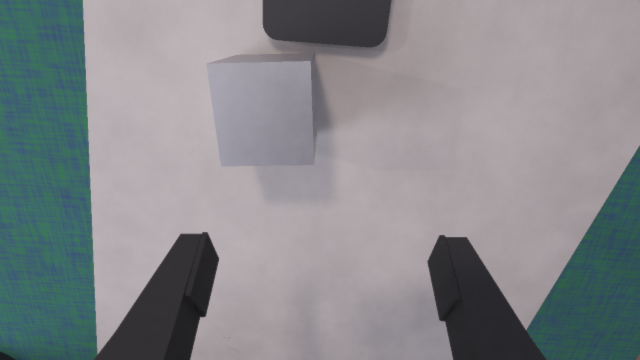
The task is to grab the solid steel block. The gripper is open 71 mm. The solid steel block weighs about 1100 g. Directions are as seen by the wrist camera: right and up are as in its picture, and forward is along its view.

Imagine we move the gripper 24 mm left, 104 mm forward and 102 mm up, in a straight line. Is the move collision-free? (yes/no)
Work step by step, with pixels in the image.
Path of the gripper's tip: [322, 246] to [283, 50]
Height above the table: 127 mm to -8 mm
After 72 mm, a finger hits the solid steel block at [222, 133].
Answer: no

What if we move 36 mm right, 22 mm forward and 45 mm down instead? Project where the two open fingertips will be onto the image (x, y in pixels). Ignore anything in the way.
[323, 351] and [507, 354]

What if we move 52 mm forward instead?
[247, 225] and [397, 226]

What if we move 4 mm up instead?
[214, 233] and [432, 235]

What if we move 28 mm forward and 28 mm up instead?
[234, 163] and [410, 165]

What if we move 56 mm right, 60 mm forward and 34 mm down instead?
[362, 290] and [506, 293]

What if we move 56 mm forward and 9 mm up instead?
[248, 206] and [395, 208]

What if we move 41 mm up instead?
[213, 119] and [433, 121]
